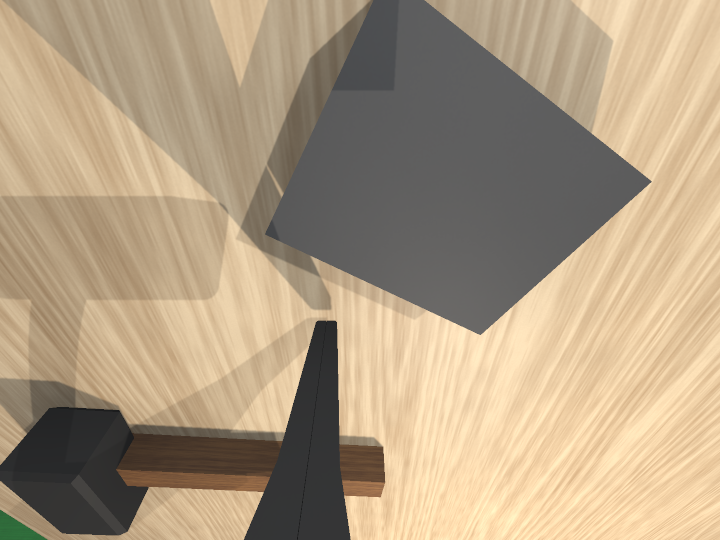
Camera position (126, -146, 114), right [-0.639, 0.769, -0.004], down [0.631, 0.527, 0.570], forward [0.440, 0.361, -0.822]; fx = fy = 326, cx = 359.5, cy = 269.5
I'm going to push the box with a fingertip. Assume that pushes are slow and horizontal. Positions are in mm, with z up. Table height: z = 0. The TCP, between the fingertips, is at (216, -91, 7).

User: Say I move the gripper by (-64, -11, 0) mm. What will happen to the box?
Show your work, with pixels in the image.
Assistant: The push goes from (327, 324) to (410, 208).
In the image, it goes mostly up.
The center of mass is at (437, 189). Projected to the push's height, it's at (433, 180).
The push's line passes through the center of mass.
Pushing up, through the center of mass, slides it with almost no turn.
Answer: It slides along with almost no turn.

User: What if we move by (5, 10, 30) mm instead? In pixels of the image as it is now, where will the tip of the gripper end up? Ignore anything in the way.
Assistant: (333, 397)

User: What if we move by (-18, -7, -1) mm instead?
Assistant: (338, 291)

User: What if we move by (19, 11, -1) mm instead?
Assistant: (321, 355)

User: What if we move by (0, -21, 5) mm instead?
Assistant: (285, 310)
